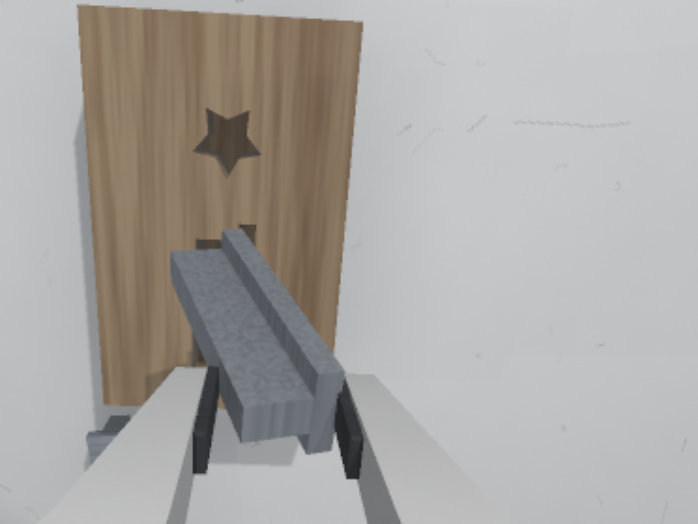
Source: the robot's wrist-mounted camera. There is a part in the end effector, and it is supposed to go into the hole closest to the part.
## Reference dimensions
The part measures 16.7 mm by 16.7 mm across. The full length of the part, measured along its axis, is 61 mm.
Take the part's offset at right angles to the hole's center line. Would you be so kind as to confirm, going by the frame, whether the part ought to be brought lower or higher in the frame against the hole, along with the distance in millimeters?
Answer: Lower, 4.1 mm

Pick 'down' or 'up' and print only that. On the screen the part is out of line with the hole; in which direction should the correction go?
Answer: down

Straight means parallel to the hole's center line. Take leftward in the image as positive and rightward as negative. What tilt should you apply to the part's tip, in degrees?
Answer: -17°

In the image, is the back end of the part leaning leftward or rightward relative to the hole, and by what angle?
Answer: Rightward, 17°

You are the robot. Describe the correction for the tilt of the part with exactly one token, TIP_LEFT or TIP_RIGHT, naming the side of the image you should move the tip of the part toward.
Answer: TIP_RIGHT

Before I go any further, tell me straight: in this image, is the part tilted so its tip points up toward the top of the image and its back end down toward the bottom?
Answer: Yes

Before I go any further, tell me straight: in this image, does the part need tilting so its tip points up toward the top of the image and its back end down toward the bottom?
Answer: No

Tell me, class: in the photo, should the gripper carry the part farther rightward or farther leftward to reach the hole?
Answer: It should carry it farther rightward.

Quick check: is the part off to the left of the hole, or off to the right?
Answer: It's off to the left.

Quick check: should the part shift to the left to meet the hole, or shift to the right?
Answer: It should shift to the right.
